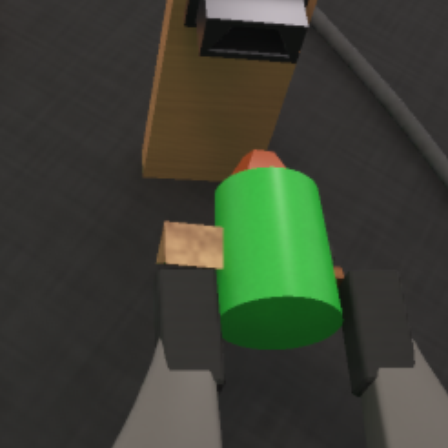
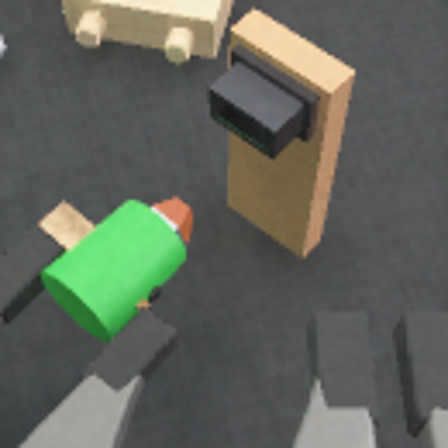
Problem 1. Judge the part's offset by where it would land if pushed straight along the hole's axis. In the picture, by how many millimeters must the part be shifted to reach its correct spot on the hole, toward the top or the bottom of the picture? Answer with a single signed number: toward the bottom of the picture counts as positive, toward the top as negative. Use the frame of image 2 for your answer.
-4.0 mm

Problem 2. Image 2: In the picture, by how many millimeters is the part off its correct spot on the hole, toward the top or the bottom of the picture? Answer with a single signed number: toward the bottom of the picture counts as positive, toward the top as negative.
+4.0 mm

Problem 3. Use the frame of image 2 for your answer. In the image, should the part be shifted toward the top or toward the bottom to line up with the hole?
Toward the top

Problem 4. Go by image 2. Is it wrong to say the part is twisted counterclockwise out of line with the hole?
Yes

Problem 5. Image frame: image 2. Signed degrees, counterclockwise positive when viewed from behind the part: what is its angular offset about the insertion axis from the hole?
-6

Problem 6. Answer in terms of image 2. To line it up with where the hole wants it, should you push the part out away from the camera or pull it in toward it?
Pull in
